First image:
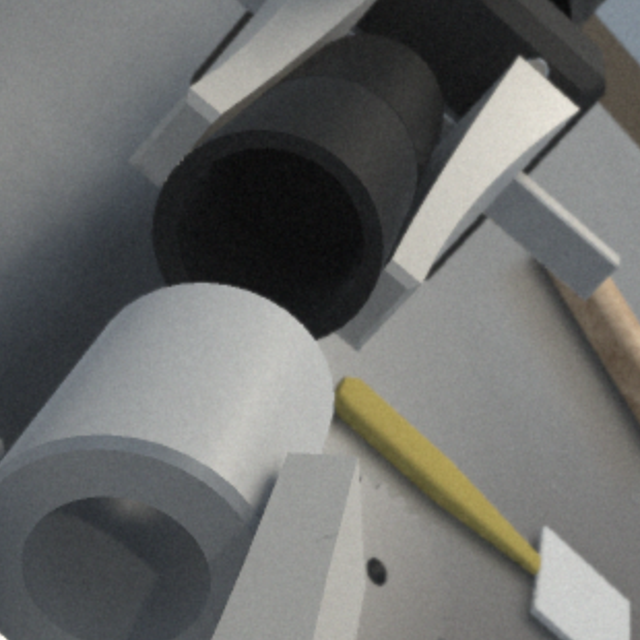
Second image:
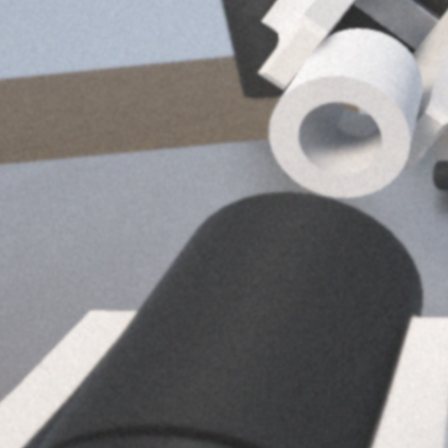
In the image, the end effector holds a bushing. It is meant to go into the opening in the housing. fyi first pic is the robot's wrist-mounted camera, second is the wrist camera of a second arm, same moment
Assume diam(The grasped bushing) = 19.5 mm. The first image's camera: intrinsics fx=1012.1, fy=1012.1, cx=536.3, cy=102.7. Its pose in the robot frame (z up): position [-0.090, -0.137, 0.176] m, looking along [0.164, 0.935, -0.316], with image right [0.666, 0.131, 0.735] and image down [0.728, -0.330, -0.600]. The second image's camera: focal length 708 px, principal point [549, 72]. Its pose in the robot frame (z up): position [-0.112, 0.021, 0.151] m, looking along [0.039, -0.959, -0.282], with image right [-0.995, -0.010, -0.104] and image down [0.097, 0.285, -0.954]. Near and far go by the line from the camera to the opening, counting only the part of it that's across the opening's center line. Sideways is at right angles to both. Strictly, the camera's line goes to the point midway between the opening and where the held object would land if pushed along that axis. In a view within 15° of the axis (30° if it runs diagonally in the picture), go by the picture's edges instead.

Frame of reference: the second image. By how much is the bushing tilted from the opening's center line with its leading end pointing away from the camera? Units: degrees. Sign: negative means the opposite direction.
-3

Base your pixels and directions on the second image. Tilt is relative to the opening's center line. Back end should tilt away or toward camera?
toward

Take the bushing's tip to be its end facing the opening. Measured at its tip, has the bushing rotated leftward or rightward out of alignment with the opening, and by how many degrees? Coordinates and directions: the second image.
Rightward, 2°

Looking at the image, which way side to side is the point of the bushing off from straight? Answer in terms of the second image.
Right

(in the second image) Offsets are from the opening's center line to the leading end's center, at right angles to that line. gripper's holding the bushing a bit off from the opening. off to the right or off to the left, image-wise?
to the left

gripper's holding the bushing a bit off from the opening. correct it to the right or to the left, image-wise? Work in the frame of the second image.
to the right
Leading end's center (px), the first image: [212, 392]
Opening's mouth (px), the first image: [267, 241]
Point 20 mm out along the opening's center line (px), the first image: [203, 326]
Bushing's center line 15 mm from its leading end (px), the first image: [143, 523]
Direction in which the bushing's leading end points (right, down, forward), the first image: [0.00, -0.30, 0.95]
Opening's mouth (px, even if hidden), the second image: [304, 291]
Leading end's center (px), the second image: [340, 138]
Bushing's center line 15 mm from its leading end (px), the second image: [359, 94]
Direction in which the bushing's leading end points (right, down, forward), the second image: [0.07, 0.39, -0.92]
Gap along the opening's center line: 29.0 mm
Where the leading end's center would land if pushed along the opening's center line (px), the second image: [267, 279]
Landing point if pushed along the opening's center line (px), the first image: [302, 252]
